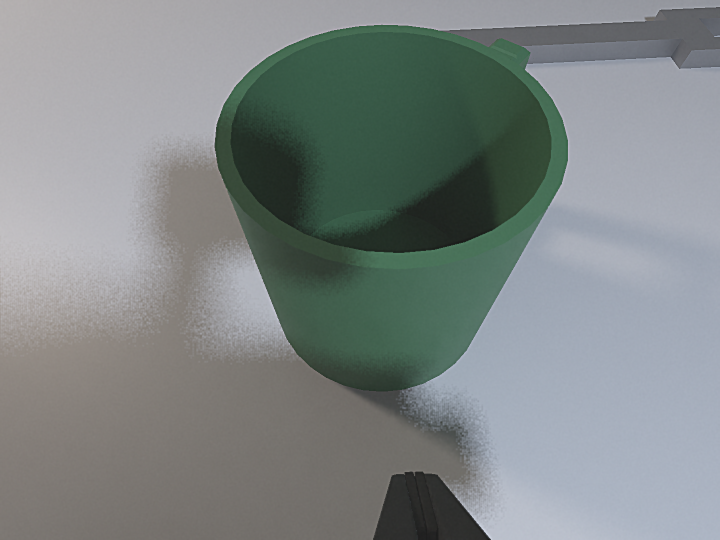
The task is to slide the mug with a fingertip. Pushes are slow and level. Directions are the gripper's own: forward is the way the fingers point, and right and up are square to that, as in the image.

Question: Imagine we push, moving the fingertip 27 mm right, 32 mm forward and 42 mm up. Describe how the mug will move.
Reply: It slides, and turns counterclockwise by about 15° (seen from above).
